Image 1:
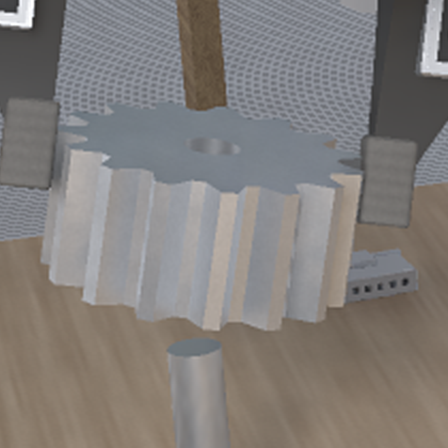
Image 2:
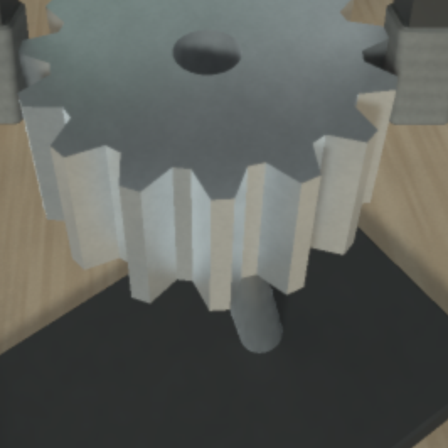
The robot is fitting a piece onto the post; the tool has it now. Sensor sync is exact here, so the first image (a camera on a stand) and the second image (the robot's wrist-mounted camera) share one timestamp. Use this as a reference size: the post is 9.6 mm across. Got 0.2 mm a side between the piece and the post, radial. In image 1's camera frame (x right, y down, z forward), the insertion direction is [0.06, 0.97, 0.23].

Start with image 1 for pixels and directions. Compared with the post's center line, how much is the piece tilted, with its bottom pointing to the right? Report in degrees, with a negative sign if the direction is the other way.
-12

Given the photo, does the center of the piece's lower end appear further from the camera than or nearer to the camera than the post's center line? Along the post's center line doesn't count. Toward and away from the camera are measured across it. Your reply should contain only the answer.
nearer

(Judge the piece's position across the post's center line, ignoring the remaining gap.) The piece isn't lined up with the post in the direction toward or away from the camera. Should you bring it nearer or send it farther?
Farther

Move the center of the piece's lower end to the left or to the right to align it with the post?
left

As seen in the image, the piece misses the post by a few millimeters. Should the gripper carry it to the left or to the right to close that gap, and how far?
To the left, 1 mm

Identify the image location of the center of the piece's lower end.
[193, 277]

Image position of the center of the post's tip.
[194, 347]

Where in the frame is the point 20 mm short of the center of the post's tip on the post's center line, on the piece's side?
[184, 239]

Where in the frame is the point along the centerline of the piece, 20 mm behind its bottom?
[209, 167]

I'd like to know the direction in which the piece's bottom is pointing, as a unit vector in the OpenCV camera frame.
[-0.15, 0.97, 0.21]

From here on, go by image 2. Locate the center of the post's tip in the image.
[218, 198]

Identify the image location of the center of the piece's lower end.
[206, 164]

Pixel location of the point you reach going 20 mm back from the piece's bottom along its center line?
[207, 72]

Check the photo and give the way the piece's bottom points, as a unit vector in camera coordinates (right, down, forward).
[-0.01, 0.73, 0.68]

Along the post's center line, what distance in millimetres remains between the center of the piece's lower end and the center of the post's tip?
14 mm

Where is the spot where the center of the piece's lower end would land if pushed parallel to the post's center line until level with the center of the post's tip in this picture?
[224, 218]

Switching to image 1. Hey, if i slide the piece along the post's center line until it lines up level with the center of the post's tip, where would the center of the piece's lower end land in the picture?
[200, 355]

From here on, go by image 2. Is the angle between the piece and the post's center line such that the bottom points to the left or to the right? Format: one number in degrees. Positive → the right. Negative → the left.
-12

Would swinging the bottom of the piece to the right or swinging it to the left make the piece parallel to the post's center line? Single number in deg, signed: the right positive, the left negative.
12
